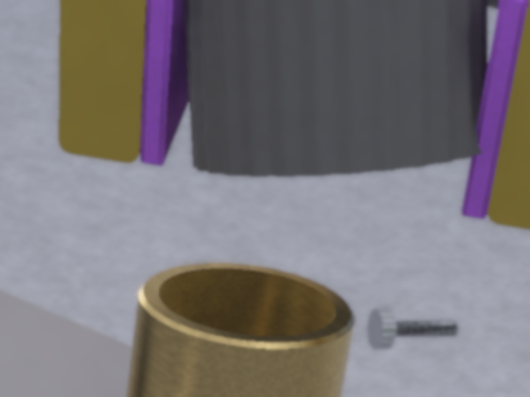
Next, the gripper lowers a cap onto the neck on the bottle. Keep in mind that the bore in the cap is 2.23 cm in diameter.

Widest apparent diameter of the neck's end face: 209 px
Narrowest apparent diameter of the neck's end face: 76 px
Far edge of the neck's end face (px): (254, 265)
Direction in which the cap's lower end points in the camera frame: [0.08, 0.95, 0.30]
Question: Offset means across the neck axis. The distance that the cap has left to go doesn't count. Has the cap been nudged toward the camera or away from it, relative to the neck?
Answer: Toward it
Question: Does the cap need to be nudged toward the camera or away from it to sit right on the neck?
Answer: Away from it
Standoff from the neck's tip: 16 mm
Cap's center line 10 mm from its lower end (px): (335, 45)
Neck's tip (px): (247, 301)
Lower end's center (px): (339, 156)
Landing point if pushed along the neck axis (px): (313, 313)
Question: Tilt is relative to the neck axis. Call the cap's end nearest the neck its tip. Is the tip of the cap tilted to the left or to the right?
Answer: The tip is tilted to the right.
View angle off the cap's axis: 83°
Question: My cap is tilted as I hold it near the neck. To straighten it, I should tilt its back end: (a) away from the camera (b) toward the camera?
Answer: b
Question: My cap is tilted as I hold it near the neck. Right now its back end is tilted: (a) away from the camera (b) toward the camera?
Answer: a
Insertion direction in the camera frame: [-0.08, 0.87, 0.49]
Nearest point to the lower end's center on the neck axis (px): (270, 144)
